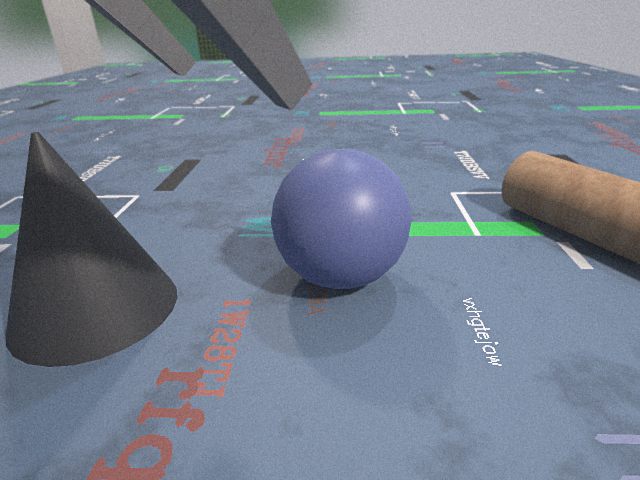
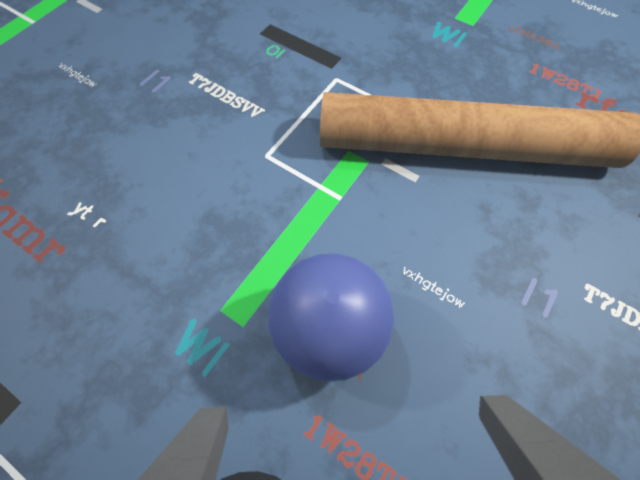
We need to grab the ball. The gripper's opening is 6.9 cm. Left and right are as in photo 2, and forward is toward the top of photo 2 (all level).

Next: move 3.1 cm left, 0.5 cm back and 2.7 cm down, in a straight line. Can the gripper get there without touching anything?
Yes.

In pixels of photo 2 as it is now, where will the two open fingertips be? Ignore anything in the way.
(146, 436) and (357, 426)

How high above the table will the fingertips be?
6.0 cm
